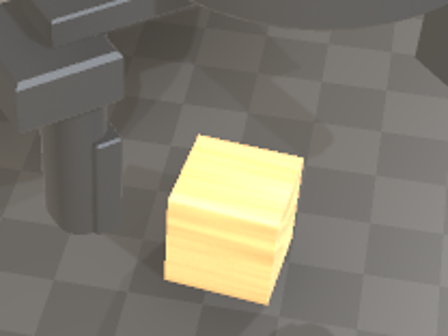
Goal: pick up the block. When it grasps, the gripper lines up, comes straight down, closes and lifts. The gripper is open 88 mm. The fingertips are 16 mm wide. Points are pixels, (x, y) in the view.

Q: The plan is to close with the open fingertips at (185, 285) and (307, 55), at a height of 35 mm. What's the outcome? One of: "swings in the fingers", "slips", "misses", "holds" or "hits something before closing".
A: misses
